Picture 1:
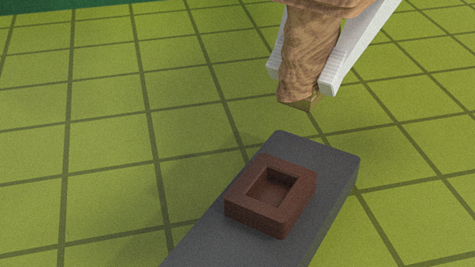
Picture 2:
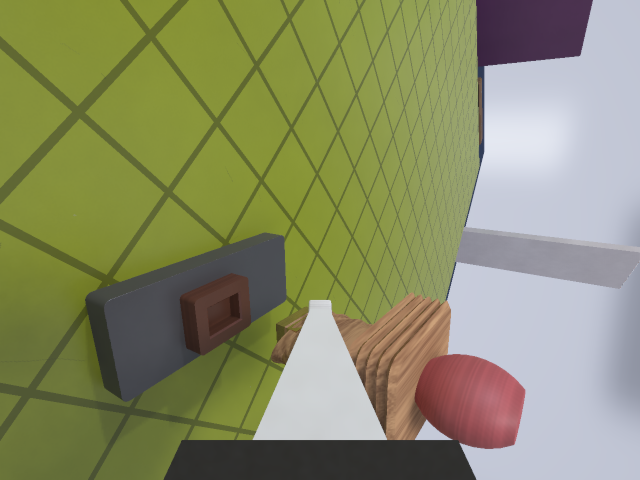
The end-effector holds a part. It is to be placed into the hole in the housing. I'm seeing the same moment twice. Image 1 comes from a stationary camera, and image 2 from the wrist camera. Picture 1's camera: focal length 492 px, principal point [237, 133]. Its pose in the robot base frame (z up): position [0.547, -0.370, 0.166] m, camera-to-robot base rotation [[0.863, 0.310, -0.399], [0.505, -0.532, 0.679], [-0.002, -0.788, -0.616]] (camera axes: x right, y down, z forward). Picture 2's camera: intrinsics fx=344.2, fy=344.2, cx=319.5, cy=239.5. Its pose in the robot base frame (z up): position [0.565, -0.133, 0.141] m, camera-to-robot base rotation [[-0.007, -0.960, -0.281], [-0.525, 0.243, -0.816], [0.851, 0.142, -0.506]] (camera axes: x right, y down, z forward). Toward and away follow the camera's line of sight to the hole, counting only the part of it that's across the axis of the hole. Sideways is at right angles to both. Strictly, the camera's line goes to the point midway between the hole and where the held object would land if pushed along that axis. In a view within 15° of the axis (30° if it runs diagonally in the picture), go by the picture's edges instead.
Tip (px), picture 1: [303, 97]
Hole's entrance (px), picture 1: [271, 184]
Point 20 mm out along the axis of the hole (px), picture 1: [273, 147]
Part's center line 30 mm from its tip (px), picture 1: [315, 18]
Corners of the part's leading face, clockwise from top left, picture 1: [277, 102], [298, 83], [327, 93], [308, 113]
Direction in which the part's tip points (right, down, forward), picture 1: [-0.06, 0.82, 0.56]
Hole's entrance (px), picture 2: [225, 314]
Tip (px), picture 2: [291, 328]
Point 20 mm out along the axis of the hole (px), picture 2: [257, 325]
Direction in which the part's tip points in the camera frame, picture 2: [-0.80, -0.14, 0.58]
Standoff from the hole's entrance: 43.0 mm
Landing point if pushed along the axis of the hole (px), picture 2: [216, 303]
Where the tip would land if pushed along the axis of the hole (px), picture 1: [294, 184]
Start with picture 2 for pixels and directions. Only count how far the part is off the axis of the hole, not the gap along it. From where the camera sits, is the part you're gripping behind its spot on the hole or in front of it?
In front
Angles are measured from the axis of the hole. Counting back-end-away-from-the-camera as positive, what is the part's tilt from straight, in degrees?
-5 degrees
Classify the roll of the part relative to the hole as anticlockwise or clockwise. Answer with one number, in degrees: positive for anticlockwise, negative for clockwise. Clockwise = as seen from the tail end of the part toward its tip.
-1
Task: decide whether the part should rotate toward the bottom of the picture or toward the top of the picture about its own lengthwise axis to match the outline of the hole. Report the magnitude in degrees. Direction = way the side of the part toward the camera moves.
Down, 1 degree
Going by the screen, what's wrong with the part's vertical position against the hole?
It's high
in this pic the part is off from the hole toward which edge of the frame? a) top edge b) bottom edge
a
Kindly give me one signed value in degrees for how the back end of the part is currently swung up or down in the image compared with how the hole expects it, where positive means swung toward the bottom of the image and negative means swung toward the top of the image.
+2°
